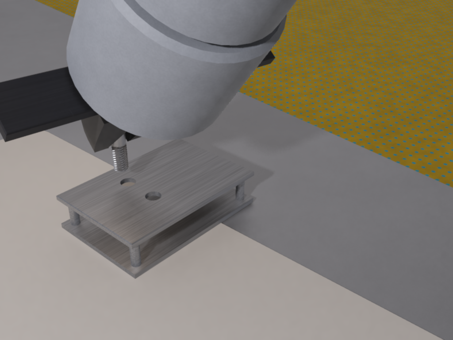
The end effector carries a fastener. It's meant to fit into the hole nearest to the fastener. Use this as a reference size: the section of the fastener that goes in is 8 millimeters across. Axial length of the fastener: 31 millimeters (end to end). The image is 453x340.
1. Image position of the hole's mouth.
(128, 182)

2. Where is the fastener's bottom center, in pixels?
(121, 168)

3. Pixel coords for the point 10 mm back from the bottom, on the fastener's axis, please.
(119, 152)

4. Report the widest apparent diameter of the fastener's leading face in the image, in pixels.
15

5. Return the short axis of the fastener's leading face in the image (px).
7

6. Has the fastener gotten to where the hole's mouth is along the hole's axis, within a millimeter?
no

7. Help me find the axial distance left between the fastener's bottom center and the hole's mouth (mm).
9.3

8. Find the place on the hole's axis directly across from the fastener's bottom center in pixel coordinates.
(126, 167)

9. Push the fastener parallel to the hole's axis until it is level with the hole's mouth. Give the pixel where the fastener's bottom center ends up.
(122, 183)
